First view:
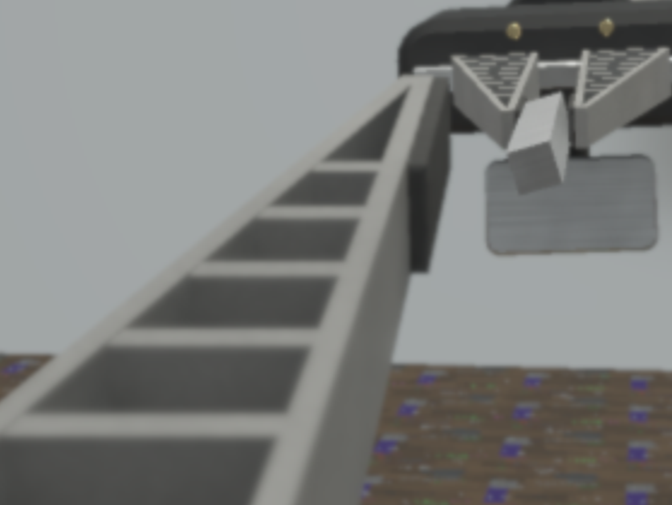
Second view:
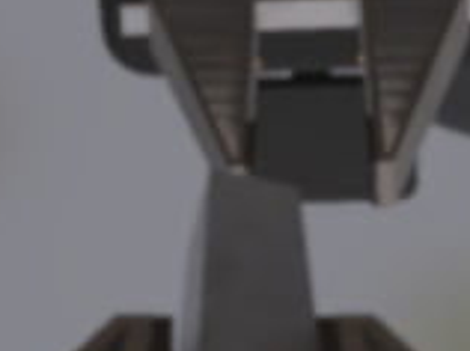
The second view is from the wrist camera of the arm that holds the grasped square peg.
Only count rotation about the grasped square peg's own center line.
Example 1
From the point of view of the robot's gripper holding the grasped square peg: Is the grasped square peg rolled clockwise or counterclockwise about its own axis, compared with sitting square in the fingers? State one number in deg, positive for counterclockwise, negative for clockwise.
-14
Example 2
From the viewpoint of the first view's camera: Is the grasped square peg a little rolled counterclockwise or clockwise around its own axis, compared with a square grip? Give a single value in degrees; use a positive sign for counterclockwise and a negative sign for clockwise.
14
